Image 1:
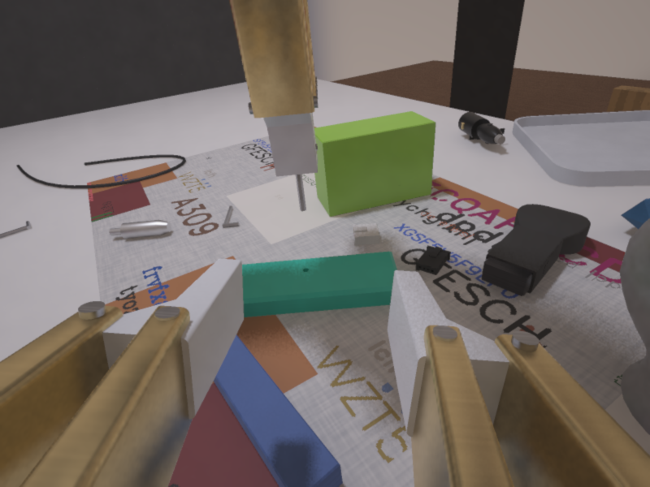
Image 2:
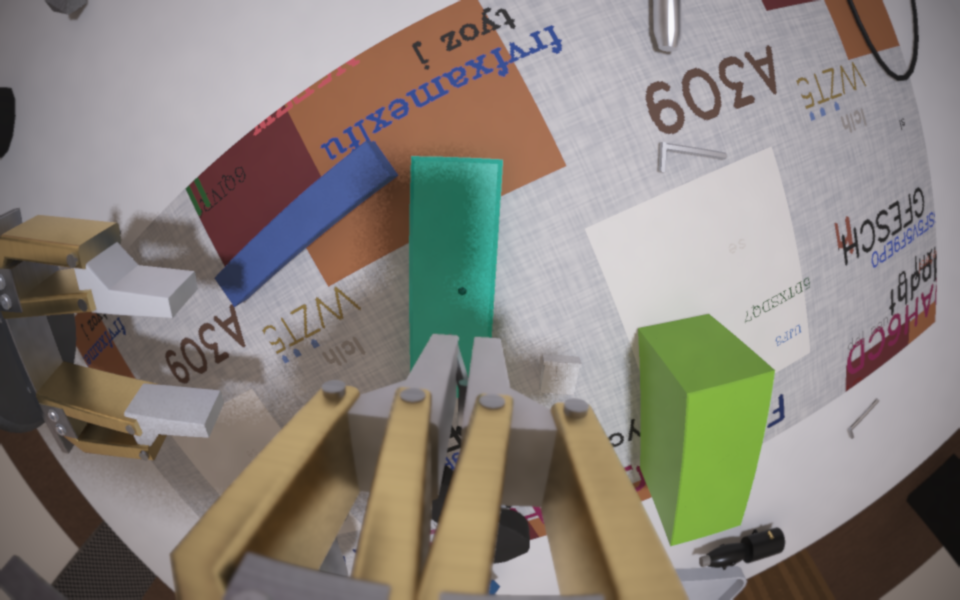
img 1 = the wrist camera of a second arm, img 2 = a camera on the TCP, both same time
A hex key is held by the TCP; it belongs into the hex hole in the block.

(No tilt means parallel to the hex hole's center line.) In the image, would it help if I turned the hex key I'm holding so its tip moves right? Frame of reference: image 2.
Yes
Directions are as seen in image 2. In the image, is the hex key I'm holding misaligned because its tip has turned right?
No
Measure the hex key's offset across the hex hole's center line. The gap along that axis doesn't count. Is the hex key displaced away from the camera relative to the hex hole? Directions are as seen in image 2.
Yes
